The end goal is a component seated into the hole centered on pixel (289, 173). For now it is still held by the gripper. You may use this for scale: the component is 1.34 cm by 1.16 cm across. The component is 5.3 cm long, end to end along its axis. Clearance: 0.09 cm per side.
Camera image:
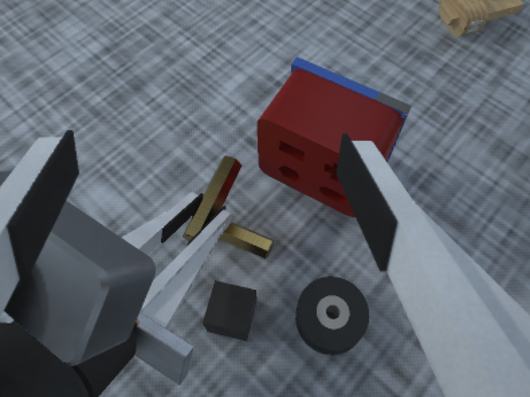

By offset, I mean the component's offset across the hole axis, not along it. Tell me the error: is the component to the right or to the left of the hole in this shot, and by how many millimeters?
To the left, 32 millimeters

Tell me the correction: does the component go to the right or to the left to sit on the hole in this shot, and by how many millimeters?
To the right, 32 millimeters

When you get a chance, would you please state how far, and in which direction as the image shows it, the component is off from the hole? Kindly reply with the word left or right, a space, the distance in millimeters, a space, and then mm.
left 32 mm

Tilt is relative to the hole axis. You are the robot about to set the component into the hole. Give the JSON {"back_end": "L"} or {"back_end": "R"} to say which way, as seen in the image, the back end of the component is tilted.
{"back_end": "R"}
